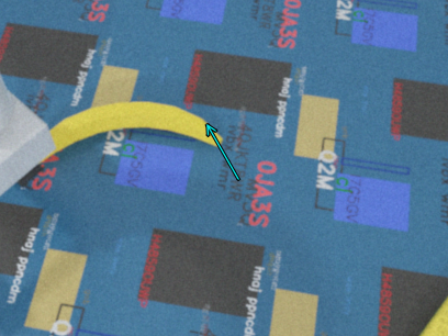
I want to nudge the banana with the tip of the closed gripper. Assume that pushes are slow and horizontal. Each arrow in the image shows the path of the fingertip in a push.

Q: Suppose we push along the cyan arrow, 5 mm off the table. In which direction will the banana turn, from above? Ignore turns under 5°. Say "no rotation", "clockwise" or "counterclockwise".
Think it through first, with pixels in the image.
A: The push goes from (238, 179) to (207, 125).
In the image, it goes mostly up.
The center of mass is at (121, 124).
The push's line passes right of the center of mass.
Pushing up, right of the center of mass, turns it counterclockwise.
Answer: counterclockwise
